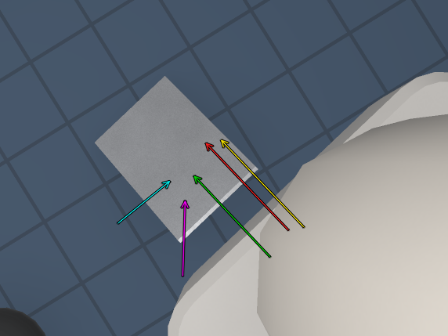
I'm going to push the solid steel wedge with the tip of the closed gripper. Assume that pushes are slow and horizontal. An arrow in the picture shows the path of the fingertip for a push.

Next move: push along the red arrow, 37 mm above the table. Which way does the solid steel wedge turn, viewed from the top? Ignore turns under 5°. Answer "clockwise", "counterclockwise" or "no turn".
counterclockwise
